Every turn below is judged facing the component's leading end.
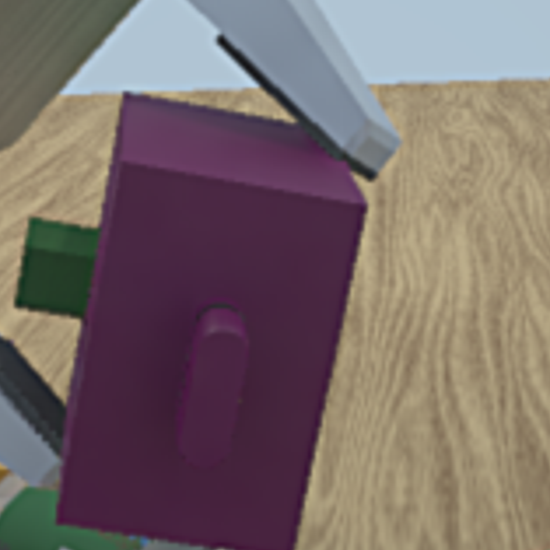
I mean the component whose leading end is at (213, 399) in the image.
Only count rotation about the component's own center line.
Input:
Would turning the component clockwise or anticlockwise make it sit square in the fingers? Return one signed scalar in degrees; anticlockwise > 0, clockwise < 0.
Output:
-31
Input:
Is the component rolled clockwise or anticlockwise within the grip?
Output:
anticlockwise
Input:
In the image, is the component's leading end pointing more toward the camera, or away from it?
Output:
toward
